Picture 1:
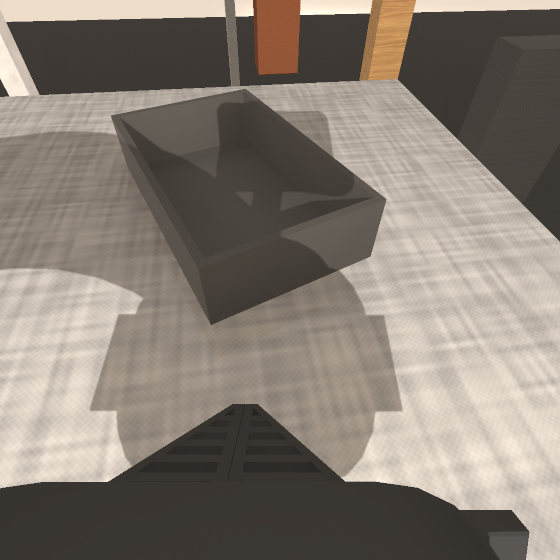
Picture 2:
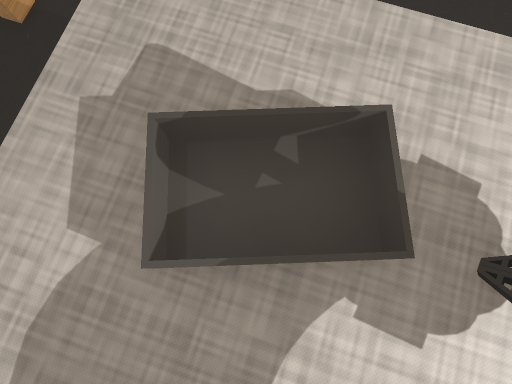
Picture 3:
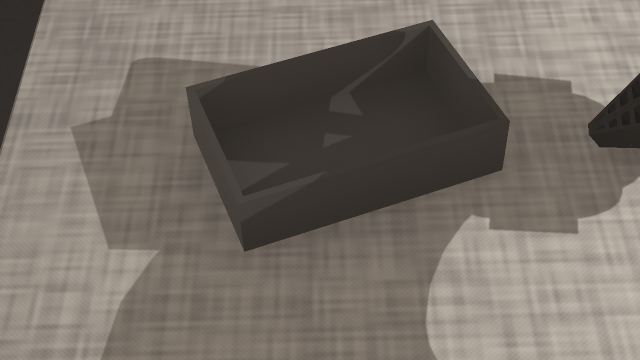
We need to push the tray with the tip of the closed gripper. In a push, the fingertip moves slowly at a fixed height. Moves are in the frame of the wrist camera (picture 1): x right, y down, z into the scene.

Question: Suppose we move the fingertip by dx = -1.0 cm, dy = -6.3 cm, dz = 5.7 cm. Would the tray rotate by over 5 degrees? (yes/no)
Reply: no
